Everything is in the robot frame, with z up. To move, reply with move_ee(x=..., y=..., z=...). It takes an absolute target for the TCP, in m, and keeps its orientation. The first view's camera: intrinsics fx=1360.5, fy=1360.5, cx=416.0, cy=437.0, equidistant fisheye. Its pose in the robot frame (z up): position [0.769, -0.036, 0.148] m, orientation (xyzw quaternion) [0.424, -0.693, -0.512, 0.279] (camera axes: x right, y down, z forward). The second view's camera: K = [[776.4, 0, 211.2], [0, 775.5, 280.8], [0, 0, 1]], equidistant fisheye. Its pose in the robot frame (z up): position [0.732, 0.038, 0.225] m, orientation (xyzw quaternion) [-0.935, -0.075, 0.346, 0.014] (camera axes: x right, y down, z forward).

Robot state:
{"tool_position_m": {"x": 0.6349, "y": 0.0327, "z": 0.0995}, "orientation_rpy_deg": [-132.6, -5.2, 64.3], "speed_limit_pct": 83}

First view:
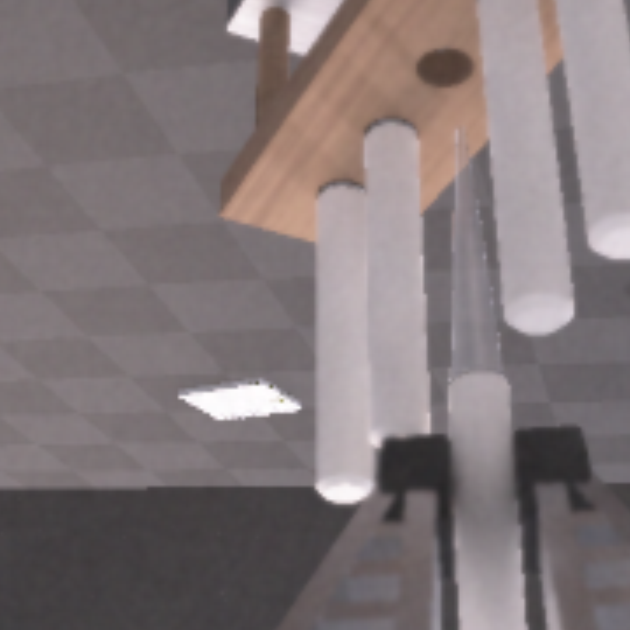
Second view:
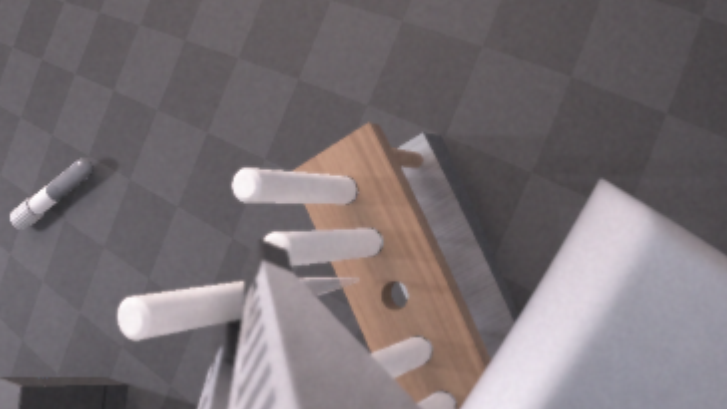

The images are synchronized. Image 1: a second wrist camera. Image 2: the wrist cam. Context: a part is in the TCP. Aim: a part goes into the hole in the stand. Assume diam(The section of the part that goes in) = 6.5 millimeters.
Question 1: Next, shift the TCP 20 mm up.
move_ee(x=0.6349, y=0.0327, z=0.1195)
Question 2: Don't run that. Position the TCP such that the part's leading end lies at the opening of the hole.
move_ee(x=0.6446, y=0.0301, z=0.0963)
